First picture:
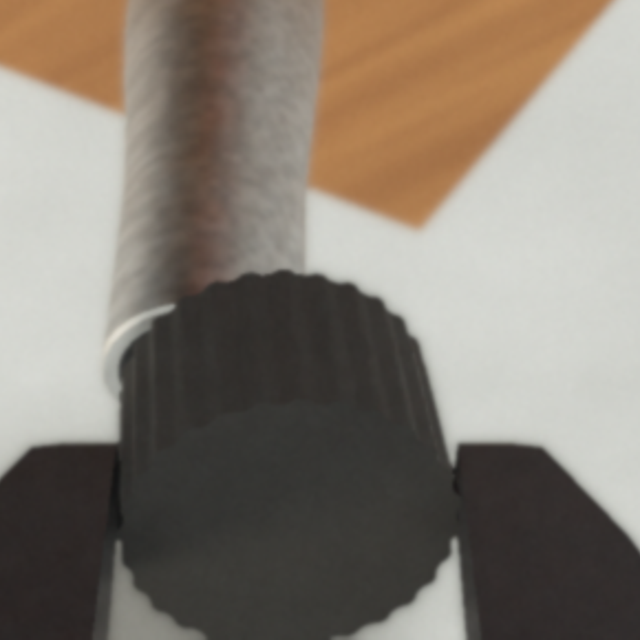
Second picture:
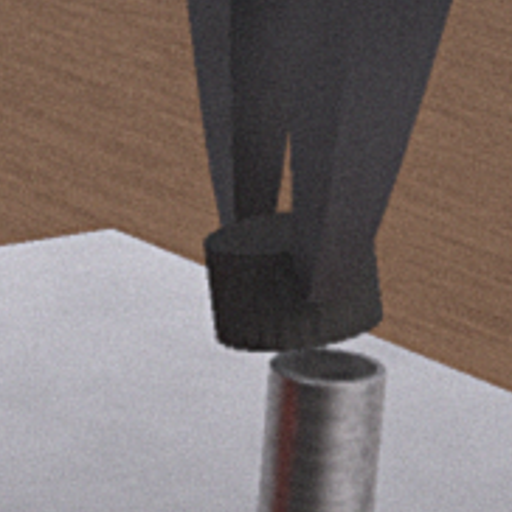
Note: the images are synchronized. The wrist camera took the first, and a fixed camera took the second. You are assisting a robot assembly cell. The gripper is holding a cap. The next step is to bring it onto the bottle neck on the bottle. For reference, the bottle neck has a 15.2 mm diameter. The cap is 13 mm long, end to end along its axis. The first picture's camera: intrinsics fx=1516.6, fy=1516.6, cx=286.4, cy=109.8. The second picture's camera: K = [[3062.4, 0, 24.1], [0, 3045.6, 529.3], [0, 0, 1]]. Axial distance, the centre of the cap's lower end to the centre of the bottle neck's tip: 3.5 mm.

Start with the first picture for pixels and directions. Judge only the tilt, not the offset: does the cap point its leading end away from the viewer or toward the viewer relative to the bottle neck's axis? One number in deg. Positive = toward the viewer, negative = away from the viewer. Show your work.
Leading end at (274, 394)
10 mm back along its center line: (286, 498)
If it were straight, that would be at (272, 516)
The difference has a component of 16.2 px toward the viewer
At about 9.01 px/mm, that's 16.2 / 9.01 = 1.8 mm
Its back end leans asin(1.8 / 10) = 10° that way, so its leading end points away from the viewer
Final answer: -10

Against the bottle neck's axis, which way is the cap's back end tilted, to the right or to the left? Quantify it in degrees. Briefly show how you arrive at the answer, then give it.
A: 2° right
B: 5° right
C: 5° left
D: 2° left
Leading end at (274, 394)
10 mm back along its center line: (286, 498)
If it were straight, that would be at (272, 516)
The difference has a component of 12.8 px to the right
At about 15.38 px/mm, that's 12.8 / 15.38 = 0.8 mm
Its back end leans asin(0.8 / 10) = 5° that way, so its leading end points to the left
Final answer: B

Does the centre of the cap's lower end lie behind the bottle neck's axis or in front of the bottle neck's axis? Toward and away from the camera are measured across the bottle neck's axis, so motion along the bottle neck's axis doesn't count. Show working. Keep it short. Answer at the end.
The first picture: leading end at (274, 394), bottle neck at (203, 375)
The second picture: leading end at (299, 327), bottle neck at (328, 365)
Let g be the gap along the axis, d the offset away from the first picture's camera, and s the offset to the right in the first picture
s ≈ 5.2 mm
In the first picture it looks 1.0 mm out along the axis: 0.78 g + 0.63 d - 0.02 s = 1.0
In the second picture it looks -4.1 mm across the axis (right is positive): 0.94 d - 0.34 s = -4.1
Solving: g = 3.4 mm, d = -2.5 mm
Final answer: In front
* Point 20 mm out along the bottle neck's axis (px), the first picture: (187, 624)
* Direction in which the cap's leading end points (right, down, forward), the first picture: [-0.08, -0.51, 0.86]
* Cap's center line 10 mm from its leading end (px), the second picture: (289, 252)
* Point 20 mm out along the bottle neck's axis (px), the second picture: (341, 215)
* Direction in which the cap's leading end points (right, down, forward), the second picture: [0.15, 0.93, 0.33]
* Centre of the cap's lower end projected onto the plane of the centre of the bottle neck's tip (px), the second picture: (297, 352)
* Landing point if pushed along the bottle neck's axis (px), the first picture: (275, 355)

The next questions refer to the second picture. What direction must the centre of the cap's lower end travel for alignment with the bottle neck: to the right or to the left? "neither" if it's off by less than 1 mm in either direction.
Right

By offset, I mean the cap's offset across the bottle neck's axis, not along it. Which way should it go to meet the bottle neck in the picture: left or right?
Right

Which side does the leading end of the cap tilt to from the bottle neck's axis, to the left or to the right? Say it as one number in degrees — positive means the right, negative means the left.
11

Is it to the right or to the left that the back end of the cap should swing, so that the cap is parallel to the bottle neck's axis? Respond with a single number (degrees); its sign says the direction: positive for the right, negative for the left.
11
